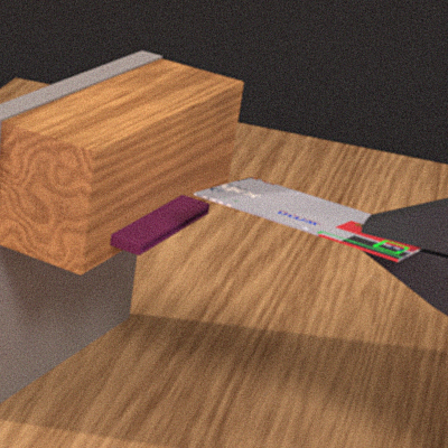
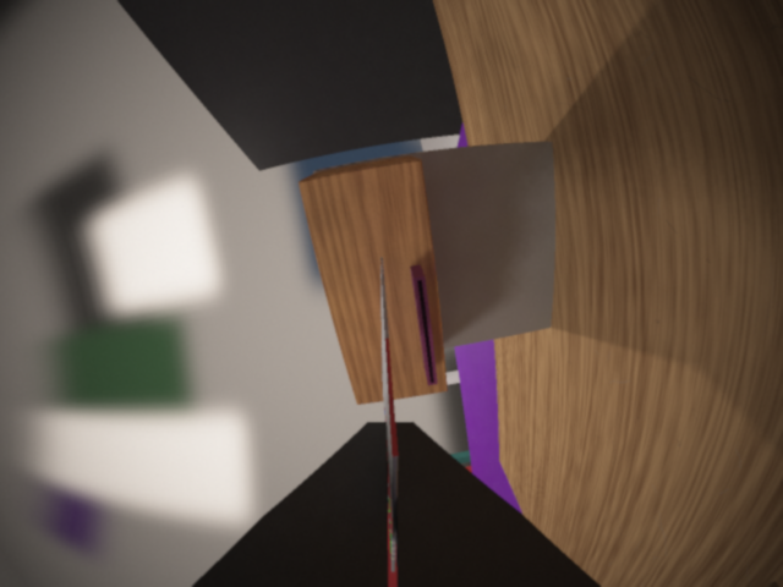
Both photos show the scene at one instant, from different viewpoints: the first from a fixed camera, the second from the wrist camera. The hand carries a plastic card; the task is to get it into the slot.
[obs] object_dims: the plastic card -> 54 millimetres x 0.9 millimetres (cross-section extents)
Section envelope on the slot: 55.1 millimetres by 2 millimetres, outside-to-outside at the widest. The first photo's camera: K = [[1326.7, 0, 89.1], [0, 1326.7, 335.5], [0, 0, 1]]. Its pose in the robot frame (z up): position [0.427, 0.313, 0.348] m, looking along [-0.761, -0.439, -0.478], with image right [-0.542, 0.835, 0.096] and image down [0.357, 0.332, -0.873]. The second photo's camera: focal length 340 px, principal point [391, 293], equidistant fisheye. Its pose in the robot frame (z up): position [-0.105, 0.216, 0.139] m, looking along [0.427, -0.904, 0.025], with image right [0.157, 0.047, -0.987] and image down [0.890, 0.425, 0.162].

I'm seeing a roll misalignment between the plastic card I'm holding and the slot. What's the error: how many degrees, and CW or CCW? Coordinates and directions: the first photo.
9° CW
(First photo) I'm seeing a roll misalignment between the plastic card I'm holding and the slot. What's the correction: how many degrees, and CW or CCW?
9° CCW
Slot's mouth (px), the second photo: [426, 336]
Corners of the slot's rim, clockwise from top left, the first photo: [142, 246], [207, 207], [206, 212], [141, 251]
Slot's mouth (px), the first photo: [175, 228]
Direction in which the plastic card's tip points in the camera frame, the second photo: [-0.05, -0.43, 0.90]
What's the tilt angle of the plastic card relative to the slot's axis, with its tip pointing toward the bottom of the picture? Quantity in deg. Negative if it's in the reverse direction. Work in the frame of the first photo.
0
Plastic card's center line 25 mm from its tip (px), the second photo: [384, 359]
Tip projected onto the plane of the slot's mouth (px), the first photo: [201, 178]
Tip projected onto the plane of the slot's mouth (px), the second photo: [381, 309]
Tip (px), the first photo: [223, 185]
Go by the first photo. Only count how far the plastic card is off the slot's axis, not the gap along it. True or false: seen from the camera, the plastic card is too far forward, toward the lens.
False
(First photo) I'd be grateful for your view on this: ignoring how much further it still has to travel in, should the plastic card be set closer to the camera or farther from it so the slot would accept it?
closer
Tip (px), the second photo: [382, 321]
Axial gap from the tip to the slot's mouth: 10 mm
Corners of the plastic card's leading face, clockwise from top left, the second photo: [380, 260], [383, 260], [384, 372], [382, 372]
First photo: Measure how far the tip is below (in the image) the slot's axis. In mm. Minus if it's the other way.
-23
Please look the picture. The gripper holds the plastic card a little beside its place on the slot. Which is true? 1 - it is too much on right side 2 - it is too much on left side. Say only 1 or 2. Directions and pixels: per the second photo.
2
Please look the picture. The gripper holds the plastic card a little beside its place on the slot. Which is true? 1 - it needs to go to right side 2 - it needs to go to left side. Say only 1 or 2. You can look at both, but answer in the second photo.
1
